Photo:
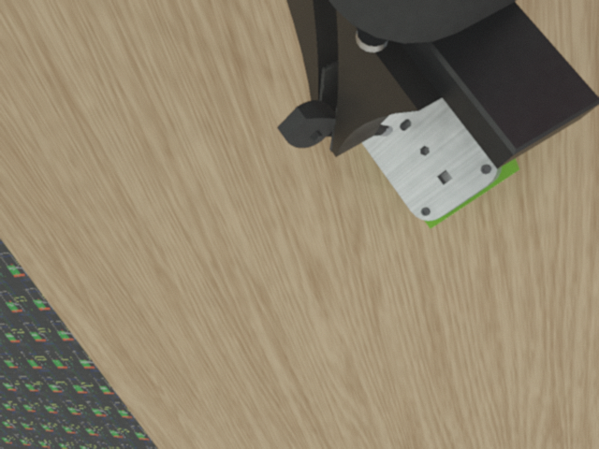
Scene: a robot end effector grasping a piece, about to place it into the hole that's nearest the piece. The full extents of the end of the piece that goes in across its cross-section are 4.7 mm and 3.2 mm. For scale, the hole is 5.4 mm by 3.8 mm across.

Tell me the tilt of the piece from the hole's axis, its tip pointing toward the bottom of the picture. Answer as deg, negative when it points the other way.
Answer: 1

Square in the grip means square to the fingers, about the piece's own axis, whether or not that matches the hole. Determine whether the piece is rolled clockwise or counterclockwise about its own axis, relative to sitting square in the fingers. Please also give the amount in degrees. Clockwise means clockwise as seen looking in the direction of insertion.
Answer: 0°

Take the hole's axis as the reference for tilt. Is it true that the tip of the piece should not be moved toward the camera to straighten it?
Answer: No

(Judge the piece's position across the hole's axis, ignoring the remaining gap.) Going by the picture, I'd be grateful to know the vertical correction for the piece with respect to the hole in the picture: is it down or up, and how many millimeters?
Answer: Up, 3 mm

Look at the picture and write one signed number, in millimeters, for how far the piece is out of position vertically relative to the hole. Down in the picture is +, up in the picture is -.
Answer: +3 mm

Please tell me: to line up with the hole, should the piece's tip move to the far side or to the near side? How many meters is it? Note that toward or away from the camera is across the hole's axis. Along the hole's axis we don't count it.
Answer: Near side, 0.003 m

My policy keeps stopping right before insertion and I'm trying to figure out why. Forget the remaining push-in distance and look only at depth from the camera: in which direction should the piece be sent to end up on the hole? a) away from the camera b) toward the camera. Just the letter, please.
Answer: b
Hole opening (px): [405, 124]
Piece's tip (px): [388, 131]
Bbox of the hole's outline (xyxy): [399, 118, 411, 130]
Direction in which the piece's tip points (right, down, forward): [0.50, -0.18, 0.85]
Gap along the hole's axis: 0.011 m
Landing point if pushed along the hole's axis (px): [398, 131]
